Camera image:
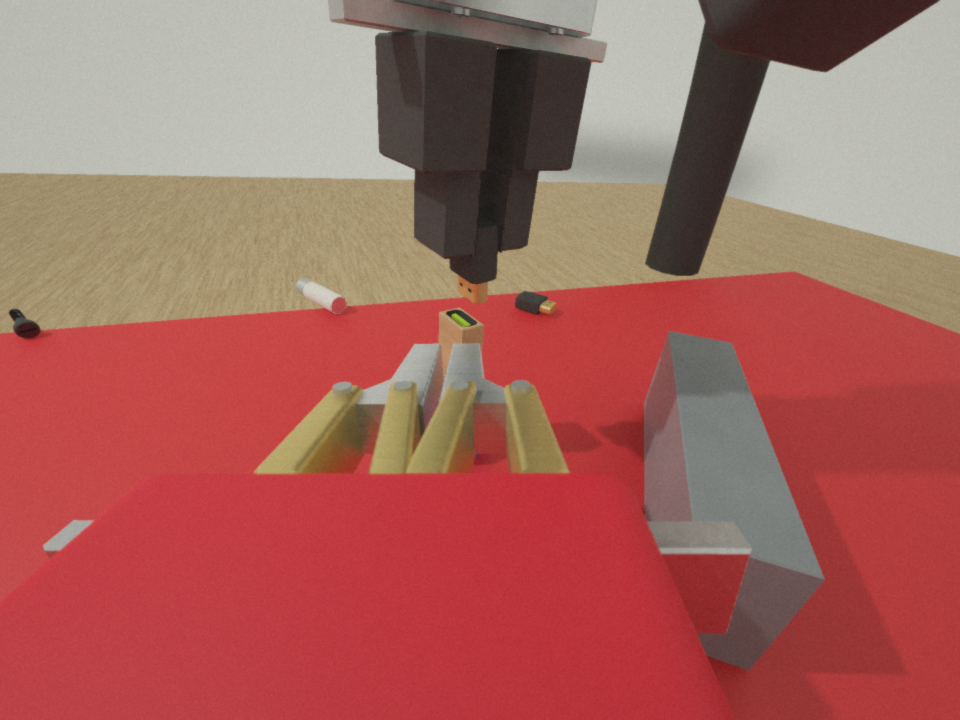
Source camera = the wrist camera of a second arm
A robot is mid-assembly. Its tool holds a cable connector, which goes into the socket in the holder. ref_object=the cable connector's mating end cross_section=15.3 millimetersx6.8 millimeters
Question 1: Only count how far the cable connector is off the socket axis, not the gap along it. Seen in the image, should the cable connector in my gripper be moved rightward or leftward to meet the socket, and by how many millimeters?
Leftward, 4.0 mm

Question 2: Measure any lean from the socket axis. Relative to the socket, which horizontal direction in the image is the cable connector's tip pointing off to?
Right

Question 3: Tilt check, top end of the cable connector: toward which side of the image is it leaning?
Left

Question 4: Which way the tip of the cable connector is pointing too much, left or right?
It points too much to the right.

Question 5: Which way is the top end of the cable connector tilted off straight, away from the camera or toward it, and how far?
Toward the camera, 3.0 degrees

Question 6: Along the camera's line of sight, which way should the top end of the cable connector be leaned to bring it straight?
Away from the camera

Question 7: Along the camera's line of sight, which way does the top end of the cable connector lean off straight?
Toward the camera
